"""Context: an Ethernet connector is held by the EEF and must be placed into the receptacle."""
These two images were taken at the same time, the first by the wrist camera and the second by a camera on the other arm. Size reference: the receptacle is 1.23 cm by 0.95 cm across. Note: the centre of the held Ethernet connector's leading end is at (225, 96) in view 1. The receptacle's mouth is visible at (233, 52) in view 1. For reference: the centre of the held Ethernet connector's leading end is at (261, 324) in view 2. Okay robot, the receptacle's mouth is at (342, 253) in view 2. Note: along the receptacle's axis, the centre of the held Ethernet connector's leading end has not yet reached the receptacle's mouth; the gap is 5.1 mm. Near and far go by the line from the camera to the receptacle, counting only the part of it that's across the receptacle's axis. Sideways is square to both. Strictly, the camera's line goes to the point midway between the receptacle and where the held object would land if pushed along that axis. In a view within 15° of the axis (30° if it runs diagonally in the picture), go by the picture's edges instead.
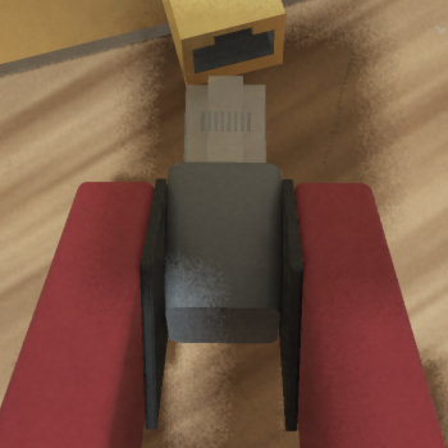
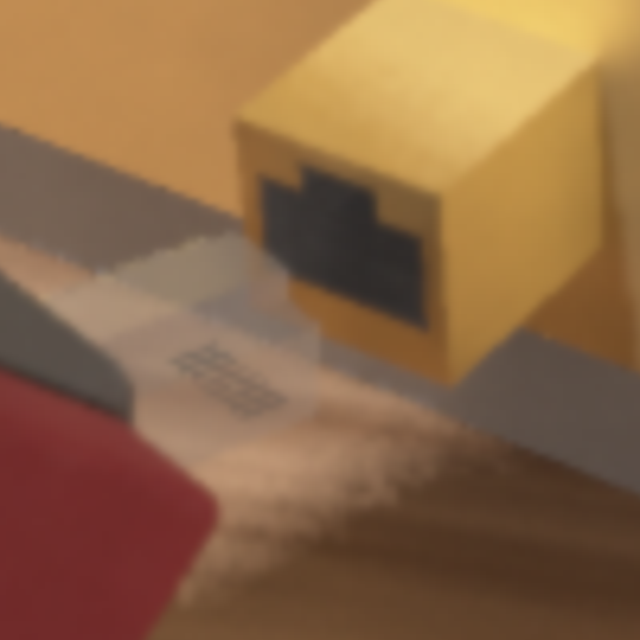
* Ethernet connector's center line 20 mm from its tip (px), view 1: (224, 215)
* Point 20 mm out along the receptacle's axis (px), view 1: (269, 173)
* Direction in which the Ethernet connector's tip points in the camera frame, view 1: [0.02, -0.91, 0.41]
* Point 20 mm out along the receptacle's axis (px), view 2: (138, 430)
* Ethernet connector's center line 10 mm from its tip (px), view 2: (127, 377)
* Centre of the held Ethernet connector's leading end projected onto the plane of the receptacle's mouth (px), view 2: (311, 280)
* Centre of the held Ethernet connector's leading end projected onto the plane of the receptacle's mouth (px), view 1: (217, 66)
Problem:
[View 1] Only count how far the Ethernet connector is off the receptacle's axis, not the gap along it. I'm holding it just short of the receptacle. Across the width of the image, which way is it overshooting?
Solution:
To the left.
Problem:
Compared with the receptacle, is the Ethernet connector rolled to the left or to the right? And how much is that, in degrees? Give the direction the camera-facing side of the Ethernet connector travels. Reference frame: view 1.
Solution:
2° right
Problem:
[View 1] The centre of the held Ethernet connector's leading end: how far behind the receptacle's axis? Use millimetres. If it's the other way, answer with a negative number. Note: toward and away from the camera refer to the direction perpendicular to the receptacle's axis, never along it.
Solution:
+3
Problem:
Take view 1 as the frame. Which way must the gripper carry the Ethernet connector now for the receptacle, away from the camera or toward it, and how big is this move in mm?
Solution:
Toward the camera, 3 mm.
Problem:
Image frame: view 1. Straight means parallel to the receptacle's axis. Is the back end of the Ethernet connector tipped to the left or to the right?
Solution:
left
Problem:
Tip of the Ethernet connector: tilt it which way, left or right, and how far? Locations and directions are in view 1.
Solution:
14° to the left
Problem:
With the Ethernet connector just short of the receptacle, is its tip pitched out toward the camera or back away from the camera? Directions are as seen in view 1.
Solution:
Back away from the camera
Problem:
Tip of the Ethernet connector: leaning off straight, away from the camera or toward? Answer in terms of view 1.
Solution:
Away
